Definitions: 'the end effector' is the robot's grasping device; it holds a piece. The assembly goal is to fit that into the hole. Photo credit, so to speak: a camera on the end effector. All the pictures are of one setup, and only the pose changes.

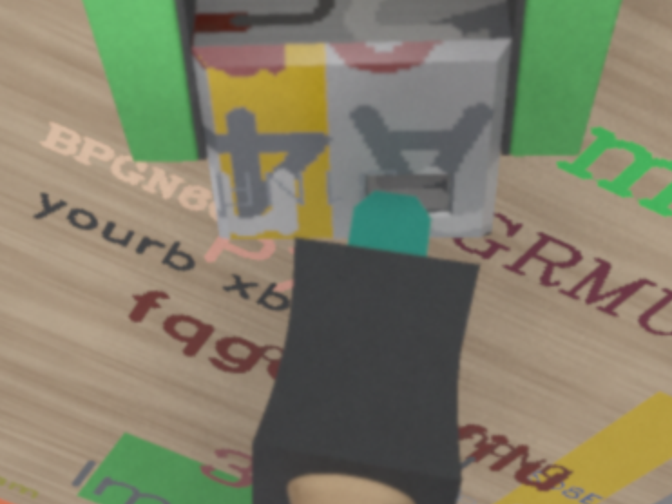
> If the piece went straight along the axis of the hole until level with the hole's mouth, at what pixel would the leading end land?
(394, 196)

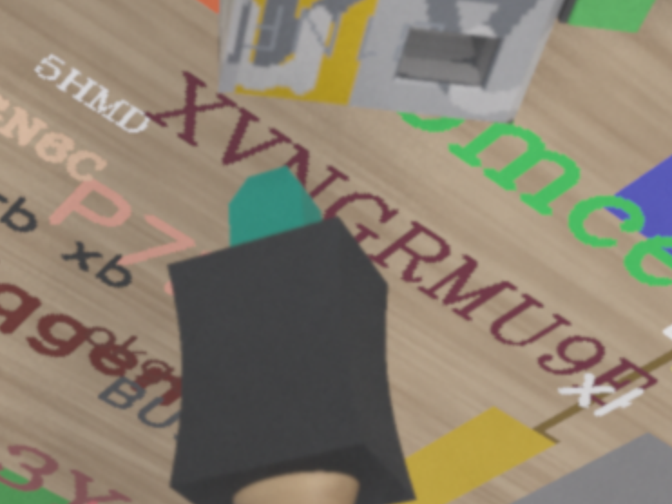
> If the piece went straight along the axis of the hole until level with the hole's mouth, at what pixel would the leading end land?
(272, 175)

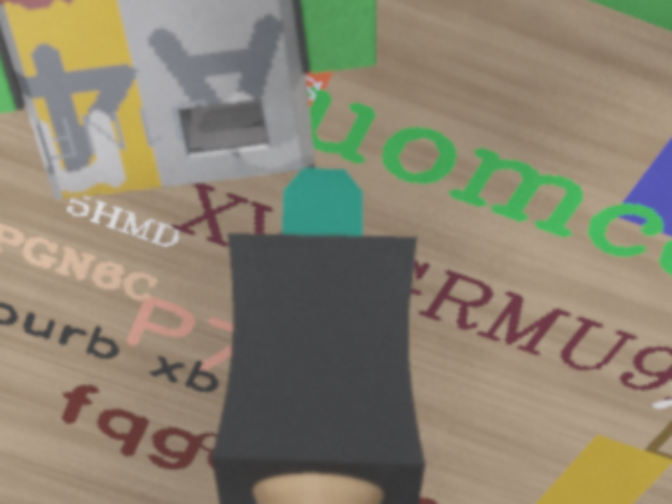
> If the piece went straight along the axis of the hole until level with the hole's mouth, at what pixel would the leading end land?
(317, 125)

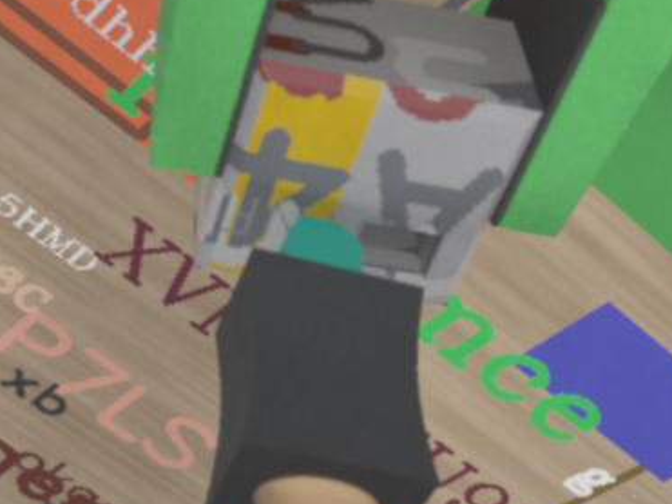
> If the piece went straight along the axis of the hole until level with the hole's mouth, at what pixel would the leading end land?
(316, 225)

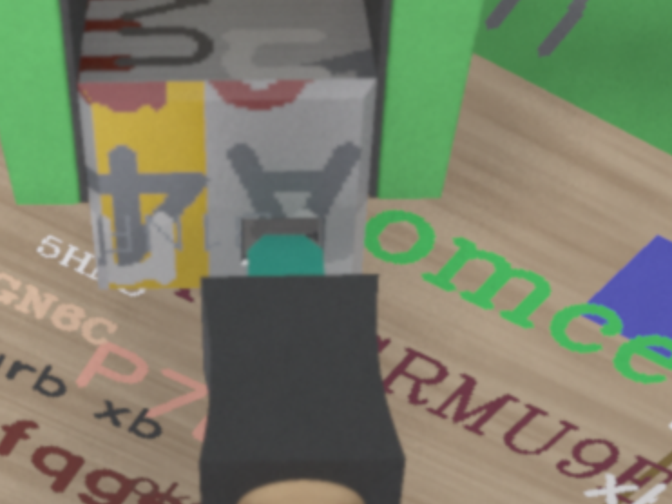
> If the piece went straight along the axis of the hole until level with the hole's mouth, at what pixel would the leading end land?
(282, 241)

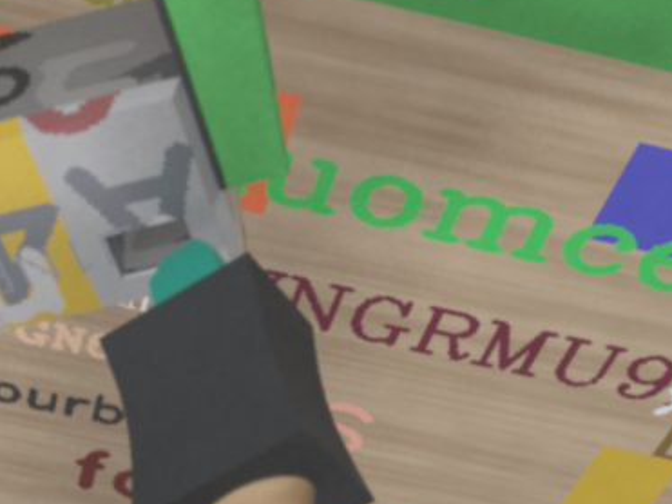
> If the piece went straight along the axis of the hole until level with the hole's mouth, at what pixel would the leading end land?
(186, 238)

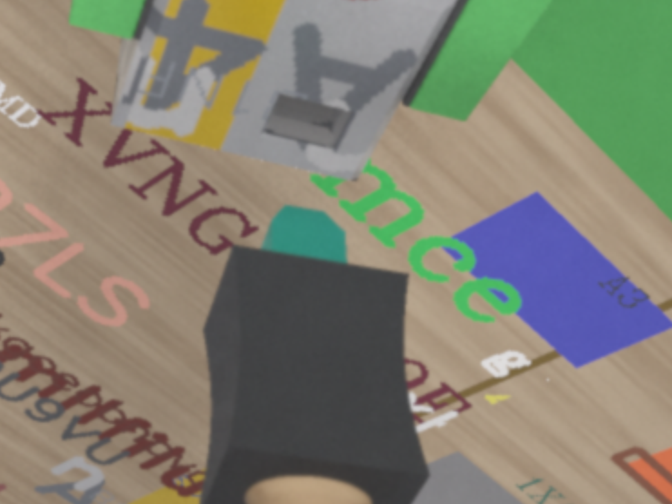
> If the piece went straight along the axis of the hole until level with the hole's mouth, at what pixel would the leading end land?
(298, 139)

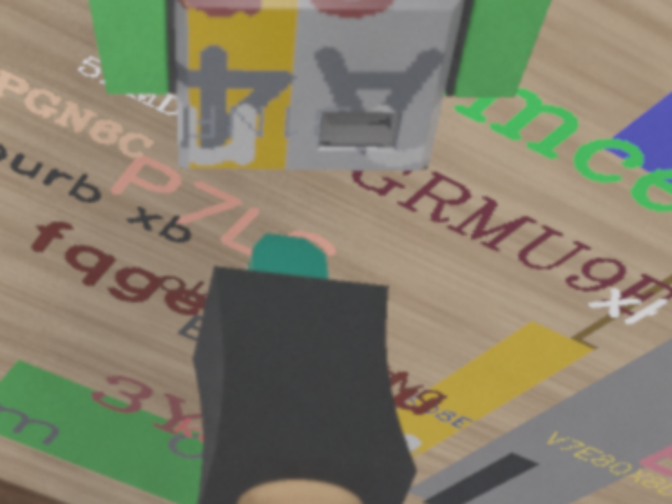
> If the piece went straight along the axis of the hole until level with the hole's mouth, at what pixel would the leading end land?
(279, 147)
